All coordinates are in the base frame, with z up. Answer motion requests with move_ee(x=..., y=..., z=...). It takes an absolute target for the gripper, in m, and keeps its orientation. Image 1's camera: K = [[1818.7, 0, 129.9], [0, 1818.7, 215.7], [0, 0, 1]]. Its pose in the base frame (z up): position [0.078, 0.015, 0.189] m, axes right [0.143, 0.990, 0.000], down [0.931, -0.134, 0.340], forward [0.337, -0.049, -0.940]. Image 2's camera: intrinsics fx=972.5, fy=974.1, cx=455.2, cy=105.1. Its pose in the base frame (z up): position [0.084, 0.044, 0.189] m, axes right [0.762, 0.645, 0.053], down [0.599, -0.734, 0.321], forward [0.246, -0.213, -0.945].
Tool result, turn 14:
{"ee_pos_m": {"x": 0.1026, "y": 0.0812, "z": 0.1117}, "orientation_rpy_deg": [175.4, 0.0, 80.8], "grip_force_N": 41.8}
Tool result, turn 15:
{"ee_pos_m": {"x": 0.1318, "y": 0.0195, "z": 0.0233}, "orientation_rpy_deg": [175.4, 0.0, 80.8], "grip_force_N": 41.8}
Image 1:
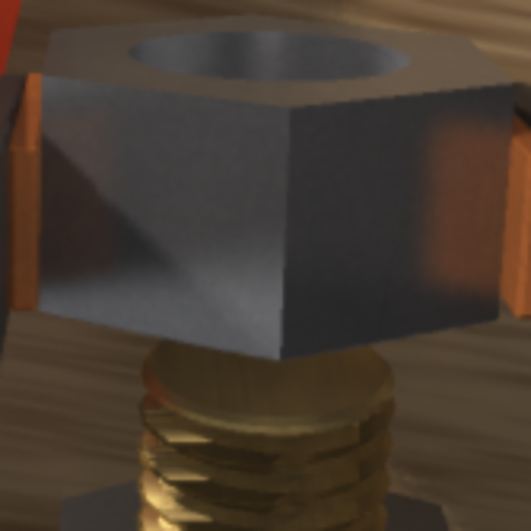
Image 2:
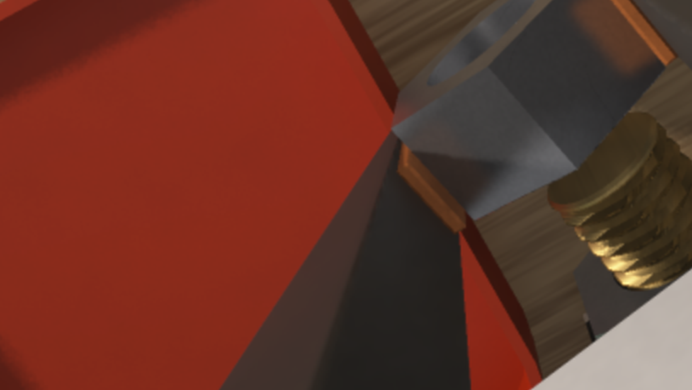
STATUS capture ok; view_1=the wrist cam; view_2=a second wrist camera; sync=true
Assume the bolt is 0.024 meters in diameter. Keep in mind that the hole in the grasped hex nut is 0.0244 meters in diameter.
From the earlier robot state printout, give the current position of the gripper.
{"x": 0.1318, "y": 0.0195, "z": 0.0233}
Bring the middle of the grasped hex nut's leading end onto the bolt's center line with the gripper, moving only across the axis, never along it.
move_ee(x=0.1320, y=0.0206, z=0.0227)
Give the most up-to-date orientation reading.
[175.4, 0.0, 80.8]
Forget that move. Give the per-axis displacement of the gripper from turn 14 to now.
{"x": 0.0292, "y": -0.0617, "z": -0.0884}
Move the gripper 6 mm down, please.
move_ee(x=0.1318, y=0.0195, z=0.0173)
